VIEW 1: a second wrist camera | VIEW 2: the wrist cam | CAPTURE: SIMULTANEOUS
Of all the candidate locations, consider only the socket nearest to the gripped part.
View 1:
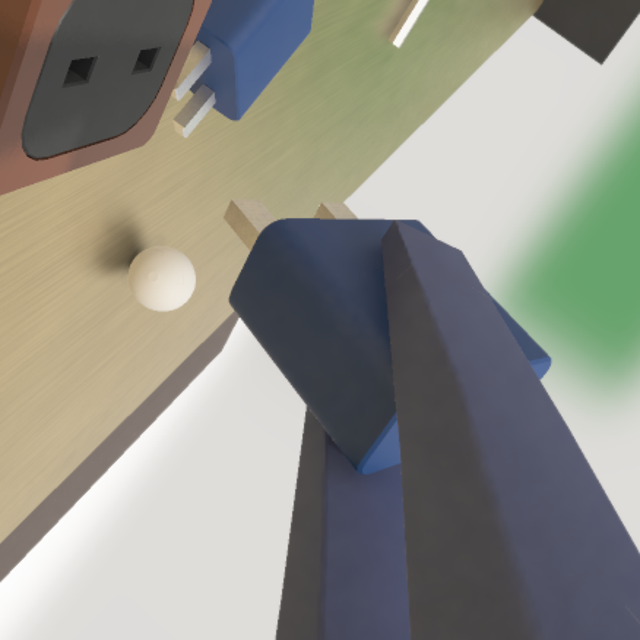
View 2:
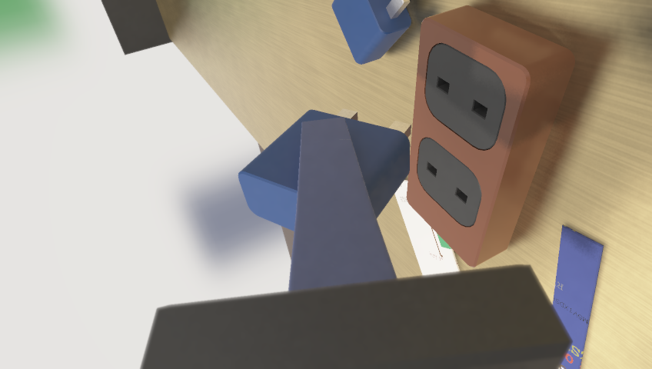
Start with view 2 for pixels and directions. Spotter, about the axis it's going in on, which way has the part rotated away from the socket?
Counterclockwise
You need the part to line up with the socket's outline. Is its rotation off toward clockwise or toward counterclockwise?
It's off toward counterclockwise.
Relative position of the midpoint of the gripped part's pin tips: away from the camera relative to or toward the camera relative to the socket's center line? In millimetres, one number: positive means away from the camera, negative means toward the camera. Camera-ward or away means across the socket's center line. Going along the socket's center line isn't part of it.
-2.2
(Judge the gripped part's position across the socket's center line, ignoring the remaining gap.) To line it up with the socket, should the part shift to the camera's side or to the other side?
the other side
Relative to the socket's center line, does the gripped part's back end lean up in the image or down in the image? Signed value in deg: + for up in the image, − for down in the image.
-19
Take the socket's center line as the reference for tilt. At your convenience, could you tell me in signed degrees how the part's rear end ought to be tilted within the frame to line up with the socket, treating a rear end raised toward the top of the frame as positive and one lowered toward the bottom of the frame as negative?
+19°
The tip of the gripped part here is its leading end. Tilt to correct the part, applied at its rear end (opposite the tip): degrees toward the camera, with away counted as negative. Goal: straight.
-23°
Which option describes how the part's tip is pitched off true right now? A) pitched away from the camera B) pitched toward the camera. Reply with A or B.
A
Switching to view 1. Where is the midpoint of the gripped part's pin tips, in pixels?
(285, 208)
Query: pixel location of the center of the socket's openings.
(115, 66)
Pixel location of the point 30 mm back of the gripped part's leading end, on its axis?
(379, 315)
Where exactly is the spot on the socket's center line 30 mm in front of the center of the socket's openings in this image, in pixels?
(249, 160)
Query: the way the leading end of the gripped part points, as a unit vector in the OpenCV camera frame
[-0.59, -0.70, 0.40]
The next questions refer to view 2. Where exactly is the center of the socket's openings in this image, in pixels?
(460, 97)
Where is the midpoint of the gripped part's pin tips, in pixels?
(376, 119)
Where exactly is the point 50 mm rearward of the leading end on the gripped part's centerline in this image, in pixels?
(299, 205)
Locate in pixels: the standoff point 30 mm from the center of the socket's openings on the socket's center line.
(399, 120)
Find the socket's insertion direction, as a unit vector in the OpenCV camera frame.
[0.88, -0.37, 0.29]
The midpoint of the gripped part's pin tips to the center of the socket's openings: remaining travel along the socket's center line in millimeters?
40.0 mm
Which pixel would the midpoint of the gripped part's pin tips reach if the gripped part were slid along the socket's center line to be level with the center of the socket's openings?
(460, 87)
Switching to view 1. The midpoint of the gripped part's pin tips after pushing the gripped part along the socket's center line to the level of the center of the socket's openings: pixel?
(109, 84)
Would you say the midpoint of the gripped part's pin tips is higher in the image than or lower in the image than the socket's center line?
lower
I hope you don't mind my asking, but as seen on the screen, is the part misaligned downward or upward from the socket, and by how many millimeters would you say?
Downward, 3.5 mm
